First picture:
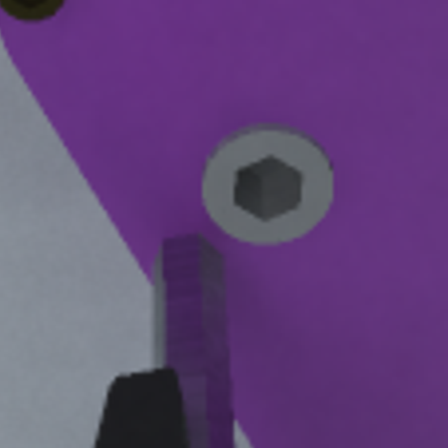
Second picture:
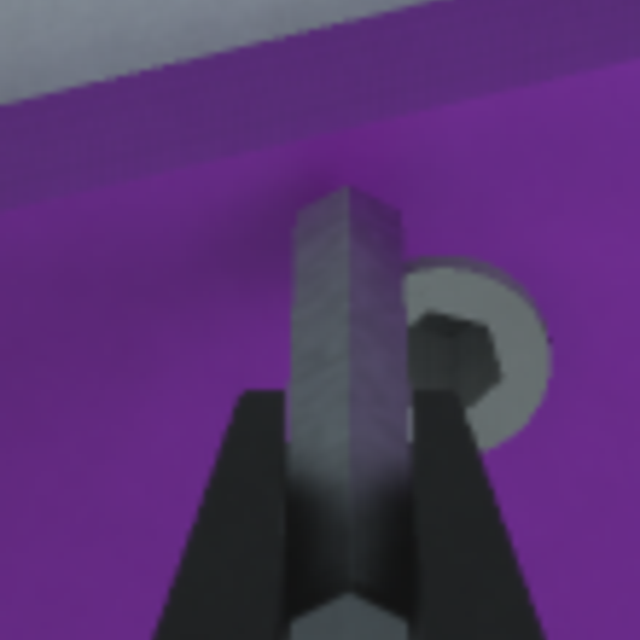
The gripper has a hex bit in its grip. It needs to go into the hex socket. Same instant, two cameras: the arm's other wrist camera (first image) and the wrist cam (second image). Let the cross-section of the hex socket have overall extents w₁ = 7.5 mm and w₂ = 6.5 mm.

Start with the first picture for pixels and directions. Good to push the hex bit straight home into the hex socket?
No. Turn the hex bit 15° anticlockwise, as seen from its back end. Move the hex bit 8.3 mm to the right and 6.8 mm nearer to the camera. Then guide it straight in.
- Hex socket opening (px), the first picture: (268, 188)
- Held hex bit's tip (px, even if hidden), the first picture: (187, 259)
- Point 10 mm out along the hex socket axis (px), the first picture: (274, 245)
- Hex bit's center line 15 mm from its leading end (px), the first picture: (190, 349)
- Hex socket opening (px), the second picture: (443, 364)
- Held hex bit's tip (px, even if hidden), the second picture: (349, 235)
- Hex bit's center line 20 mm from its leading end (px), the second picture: (349, 443)
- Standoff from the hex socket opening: 1.0 mm
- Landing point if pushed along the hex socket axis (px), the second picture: (349, 226)
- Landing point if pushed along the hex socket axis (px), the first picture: (187, 253)
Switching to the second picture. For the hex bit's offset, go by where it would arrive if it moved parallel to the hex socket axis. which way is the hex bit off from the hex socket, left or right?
left
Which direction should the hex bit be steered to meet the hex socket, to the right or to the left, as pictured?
It should be steered to the right.
